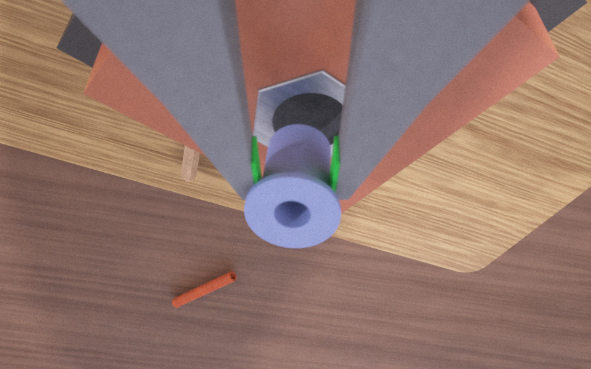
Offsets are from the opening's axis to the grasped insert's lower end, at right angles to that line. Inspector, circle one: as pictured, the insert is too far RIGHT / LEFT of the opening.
Left
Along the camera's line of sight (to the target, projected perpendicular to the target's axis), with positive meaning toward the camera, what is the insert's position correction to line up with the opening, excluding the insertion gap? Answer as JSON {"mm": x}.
{"mm": 4.3}
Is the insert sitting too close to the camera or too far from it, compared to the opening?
Too far
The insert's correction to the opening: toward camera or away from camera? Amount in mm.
Toward camera, 4.3 mm.
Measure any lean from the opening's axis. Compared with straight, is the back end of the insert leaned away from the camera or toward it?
Toward the camera
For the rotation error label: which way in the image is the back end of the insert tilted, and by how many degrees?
Left, 4°
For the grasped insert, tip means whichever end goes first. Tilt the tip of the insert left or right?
Left
